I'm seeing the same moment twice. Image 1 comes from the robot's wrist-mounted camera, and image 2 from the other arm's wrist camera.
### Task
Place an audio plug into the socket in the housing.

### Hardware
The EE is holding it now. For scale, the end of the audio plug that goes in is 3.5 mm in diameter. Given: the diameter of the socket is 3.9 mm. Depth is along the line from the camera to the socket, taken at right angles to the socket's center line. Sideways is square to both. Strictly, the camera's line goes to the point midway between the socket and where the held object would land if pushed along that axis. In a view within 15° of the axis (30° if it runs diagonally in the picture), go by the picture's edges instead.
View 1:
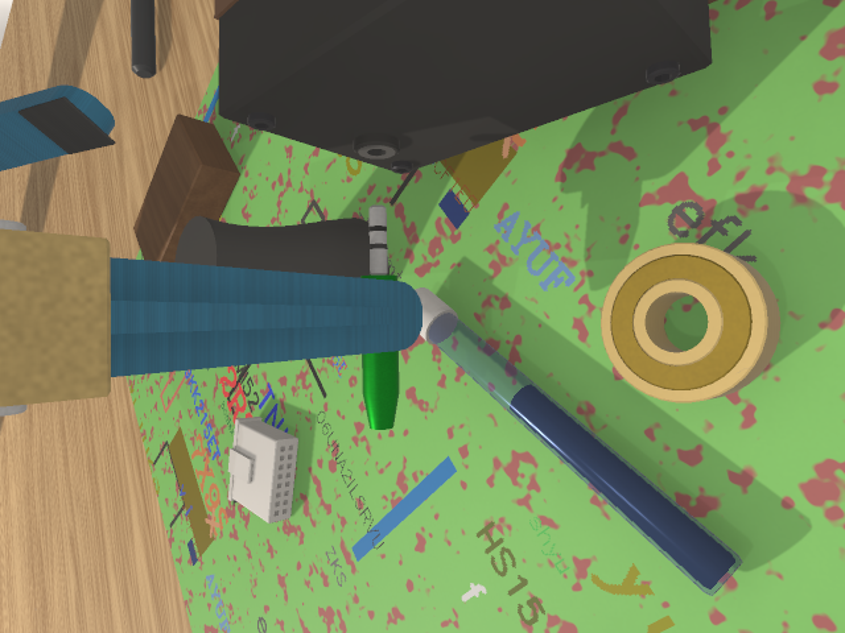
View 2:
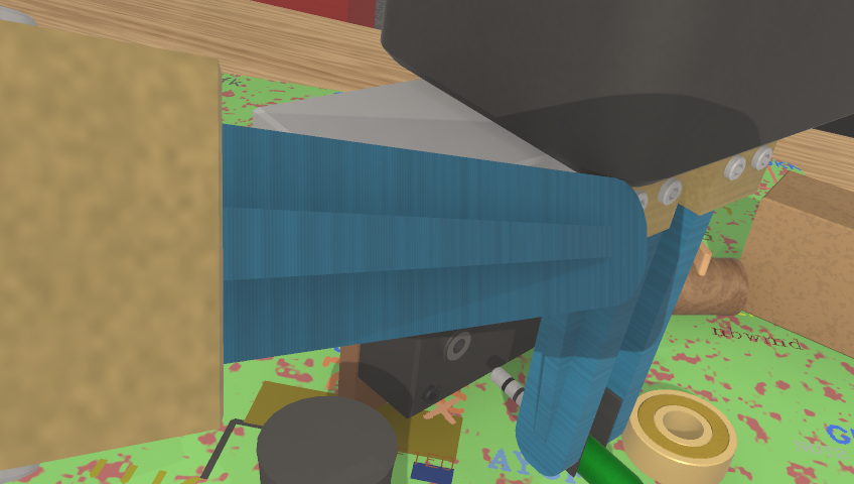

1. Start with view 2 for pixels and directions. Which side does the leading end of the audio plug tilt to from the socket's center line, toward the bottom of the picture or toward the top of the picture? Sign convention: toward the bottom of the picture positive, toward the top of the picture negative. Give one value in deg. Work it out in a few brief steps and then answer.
Leading end at (494, 372)
30 mm back along its center line: (596, 465)
If it were straight, that would be at (605, 453)
The difference has a component of 14.3 px toward the bottom of the picture
At about 5.14 px/mm, that's 14.3 / 5.14 = 2.8 mm
Its rear end leans asin(2.8 / 30) = 5° that way, so its leading end points toward the top of the picture
Answer: -5
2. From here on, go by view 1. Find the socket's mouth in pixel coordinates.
(376, 152)
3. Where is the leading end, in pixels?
(377, 205)
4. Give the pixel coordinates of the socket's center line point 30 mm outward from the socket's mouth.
(378, 300)
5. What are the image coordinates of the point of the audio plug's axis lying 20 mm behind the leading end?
(379, 306)
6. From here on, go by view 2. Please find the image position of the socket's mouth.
(459, 346)
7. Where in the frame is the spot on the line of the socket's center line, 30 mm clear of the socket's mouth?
(561, 421)
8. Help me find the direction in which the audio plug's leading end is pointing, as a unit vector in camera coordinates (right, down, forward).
[-0.62, -0.51, 0.59]
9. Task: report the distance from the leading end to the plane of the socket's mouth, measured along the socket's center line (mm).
11.0
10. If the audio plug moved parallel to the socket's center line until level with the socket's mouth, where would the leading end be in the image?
(459, 346)
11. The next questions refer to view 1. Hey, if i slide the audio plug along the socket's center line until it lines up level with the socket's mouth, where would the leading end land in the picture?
(376, 152)
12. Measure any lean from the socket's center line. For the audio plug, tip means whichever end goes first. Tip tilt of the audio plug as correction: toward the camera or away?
As correction, the tip should be tilted 5° away from the camera.
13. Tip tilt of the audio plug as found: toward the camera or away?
As found, the tip is tilted 5° toward the camera.
